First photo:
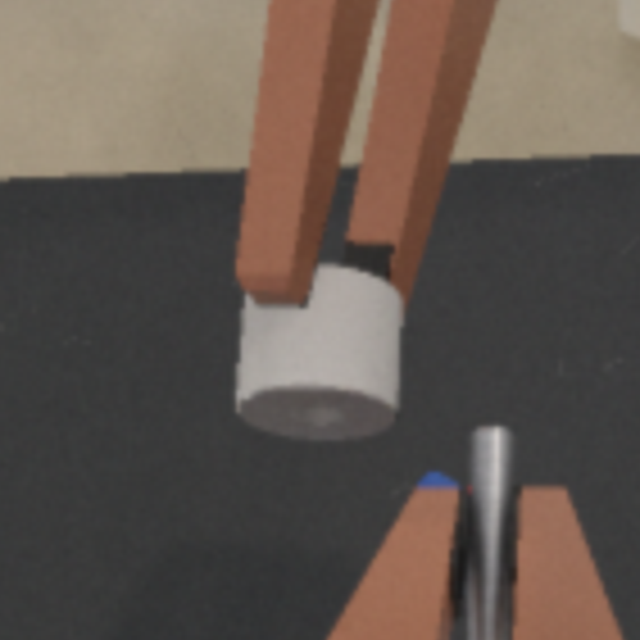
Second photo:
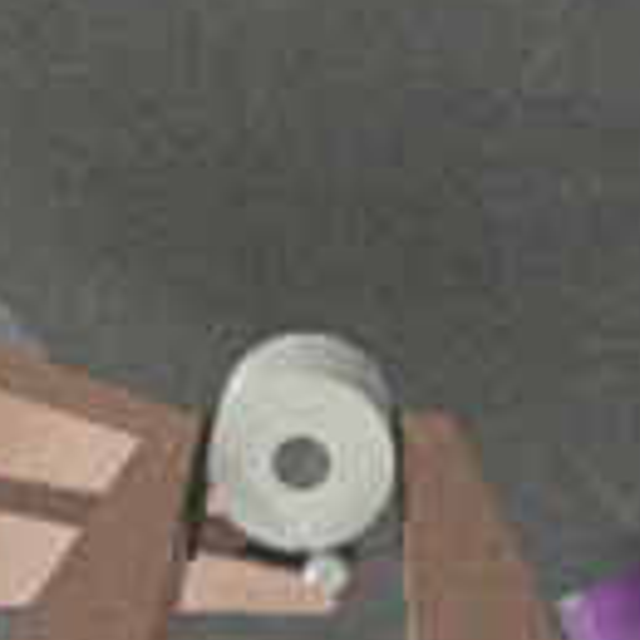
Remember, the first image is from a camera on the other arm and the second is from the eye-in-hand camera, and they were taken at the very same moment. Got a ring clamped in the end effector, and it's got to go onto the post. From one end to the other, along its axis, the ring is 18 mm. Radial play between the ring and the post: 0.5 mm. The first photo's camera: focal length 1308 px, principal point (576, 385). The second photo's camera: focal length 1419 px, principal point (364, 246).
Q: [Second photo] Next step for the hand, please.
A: Move the ring 5 mm right and 25 mm away from the camera. Then push it straight on.
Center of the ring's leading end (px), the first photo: (317, 414)
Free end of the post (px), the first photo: (492, 432)
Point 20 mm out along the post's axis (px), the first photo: (494, 303)
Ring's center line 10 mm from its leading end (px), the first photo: (321, 350)
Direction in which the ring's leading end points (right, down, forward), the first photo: [0.02, 0.93, -0.36]
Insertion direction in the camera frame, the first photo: [0.01, 0.93, -0.36]
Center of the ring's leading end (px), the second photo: (307, 414)
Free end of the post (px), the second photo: (329, 575)
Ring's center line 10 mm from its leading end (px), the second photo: (304, 440)
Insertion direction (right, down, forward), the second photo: [0.00, -0.22, 0.98]
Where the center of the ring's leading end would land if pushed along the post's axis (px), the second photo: (308, 404)
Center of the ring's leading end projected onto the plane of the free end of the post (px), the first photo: (315, 441)
